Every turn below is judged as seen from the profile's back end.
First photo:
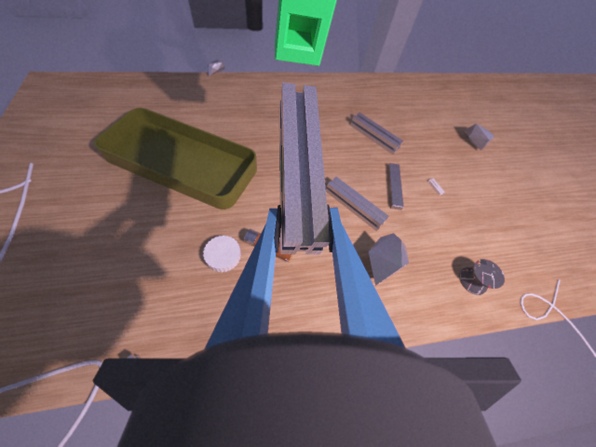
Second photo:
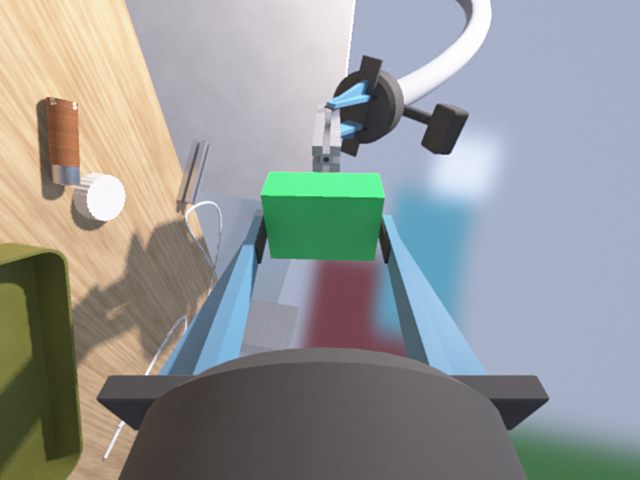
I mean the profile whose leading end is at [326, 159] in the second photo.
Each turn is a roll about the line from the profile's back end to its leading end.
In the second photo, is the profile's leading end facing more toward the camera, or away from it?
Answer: toward

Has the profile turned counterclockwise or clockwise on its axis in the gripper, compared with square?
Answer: clockwise
